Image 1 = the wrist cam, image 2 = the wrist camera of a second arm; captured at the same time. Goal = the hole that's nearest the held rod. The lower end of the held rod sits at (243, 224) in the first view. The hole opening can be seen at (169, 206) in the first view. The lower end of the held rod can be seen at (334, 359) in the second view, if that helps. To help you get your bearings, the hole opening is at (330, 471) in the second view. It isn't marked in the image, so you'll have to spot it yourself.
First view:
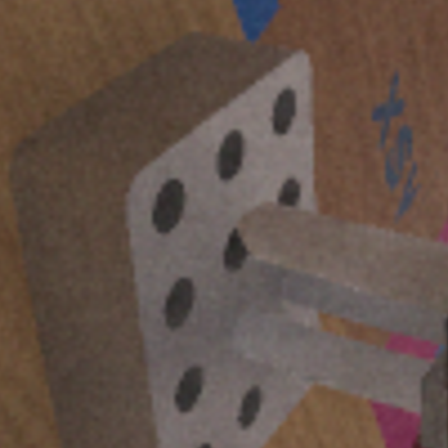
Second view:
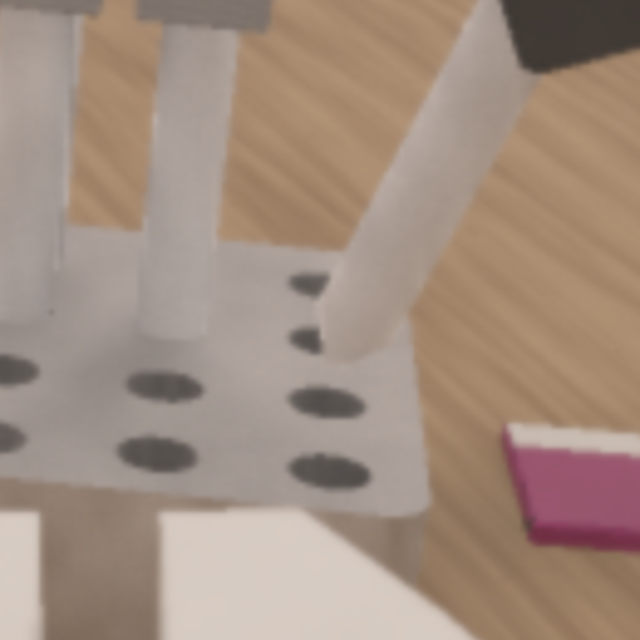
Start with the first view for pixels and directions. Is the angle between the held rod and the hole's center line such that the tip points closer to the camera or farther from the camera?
farther
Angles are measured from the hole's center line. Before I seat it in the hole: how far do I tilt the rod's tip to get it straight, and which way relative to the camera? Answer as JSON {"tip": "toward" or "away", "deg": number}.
{"tip": "toward", "deg": 20.9}
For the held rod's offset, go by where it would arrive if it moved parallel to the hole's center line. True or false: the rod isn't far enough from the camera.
False
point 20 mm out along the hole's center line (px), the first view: (276, 235)
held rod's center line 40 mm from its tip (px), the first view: (435, 275)
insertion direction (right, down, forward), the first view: [-0.90, -0.15, 0.40]
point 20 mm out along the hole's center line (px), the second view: (353, 304)
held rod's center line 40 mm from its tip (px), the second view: (501, 55)
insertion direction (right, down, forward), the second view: [-0.08, 0.87, 0.48]
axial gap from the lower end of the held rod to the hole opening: 1.34 cm
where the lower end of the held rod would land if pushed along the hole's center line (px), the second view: (319, 469)
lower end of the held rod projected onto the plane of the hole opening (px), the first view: (173, 205)
